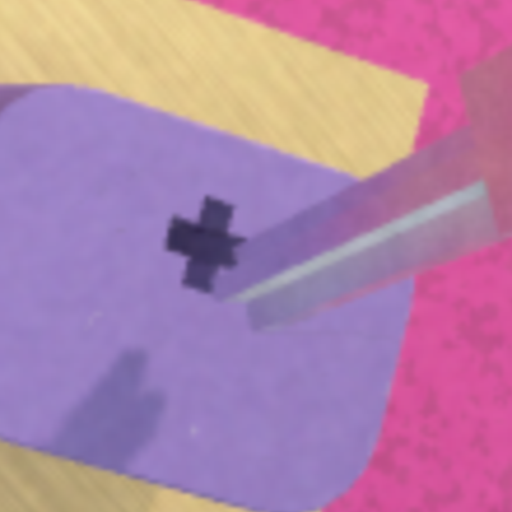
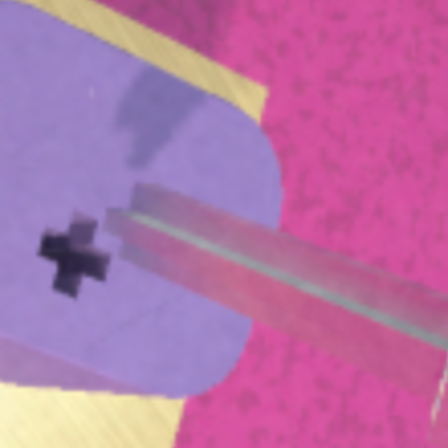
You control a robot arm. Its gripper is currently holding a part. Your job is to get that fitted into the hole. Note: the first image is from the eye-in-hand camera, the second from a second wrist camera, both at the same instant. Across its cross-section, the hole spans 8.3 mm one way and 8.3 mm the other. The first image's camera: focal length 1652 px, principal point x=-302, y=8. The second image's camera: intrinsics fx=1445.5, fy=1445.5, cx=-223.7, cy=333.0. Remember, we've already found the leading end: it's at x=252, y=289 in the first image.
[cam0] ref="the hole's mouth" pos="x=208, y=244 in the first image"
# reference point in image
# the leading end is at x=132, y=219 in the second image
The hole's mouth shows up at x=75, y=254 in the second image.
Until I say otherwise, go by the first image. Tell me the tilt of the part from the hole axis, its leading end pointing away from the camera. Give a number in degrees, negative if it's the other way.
+8
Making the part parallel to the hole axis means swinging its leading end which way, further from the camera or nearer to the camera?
Nearer
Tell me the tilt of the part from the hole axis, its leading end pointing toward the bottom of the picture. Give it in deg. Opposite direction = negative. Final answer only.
+18
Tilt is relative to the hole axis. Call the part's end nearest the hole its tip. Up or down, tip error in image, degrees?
Down 18°
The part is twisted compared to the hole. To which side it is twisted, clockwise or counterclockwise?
Counterclockwise
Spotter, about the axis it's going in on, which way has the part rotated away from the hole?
Counterclockwise
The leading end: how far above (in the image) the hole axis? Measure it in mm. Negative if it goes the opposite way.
-3
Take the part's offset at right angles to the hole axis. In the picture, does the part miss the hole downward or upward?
It misses downward in the picture.
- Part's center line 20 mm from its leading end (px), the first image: x=378, y=231
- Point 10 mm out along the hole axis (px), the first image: x=272, y=255
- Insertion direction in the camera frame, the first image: [-0.23, 0.05, 0.97]
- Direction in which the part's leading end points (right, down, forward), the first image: [-0.15, 0.37, 0.92]
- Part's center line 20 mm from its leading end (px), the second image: x=288, y=284
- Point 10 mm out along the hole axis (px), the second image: x=138, y=250
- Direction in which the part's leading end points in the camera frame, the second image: [-0.43, -0.33, 0.84]
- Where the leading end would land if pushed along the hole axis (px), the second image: x=81, y=224
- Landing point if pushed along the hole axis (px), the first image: x=201, y=279
